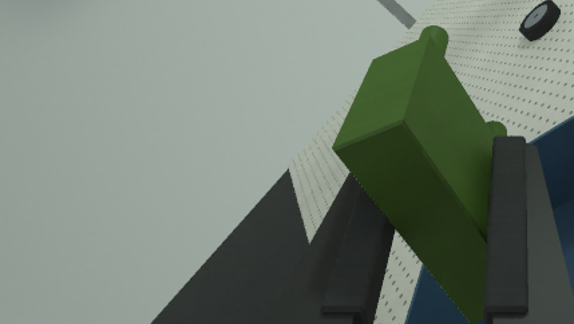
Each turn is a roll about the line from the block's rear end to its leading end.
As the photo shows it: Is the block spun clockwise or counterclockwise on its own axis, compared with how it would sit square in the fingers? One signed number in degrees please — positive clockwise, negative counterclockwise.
-26
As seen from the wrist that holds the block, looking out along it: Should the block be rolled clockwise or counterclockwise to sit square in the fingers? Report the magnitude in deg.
Clockwise, 26°
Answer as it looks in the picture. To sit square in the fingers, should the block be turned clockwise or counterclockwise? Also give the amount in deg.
Clockwise, 26°
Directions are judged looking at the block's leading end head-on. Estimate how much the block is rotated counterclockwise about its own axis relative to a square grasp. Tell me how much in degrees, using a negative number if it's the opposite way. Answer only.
-26
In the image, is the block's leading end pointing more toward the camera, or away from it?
Away
